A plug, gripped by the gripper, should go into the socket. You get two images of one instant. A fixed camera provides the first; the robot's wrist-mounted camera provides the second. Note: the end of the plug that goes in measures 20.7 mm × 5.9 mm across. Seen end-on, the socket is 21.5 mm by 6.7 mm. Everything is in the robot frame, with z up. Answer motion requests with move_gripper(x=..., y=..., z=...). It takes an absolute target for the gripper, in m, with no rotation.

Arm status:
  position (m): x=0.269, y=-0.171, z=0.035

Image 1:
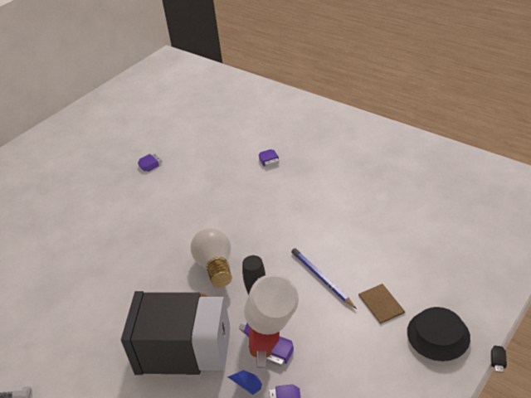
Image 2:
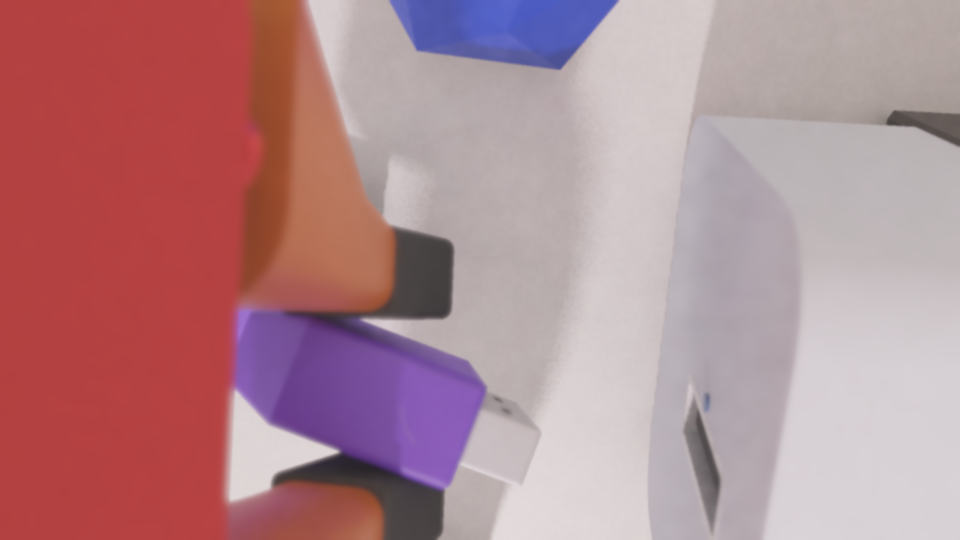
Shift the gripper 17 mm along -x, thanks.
move_gripper(x=0.252, y=-0.171, z=0.035)
